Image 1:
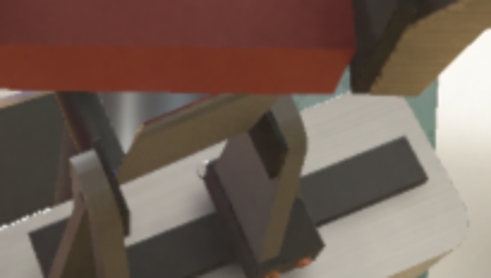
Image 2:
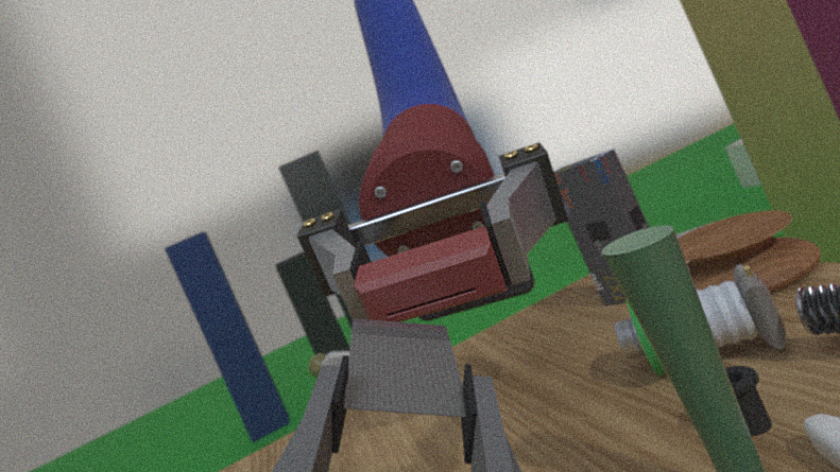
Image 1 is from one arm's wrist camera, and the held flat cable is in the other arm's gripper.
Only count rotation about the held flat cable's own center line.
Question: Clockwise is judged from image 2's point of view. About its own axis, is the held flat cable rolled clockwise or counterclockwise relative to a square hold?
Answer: clockwise

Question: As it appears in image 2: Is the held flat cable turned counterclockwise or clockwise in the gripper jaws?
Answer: clockwise

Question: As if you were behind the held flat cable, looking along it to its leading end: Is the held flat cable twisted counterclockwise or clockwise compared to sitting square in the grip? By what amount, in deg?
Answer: clockwise, 3°
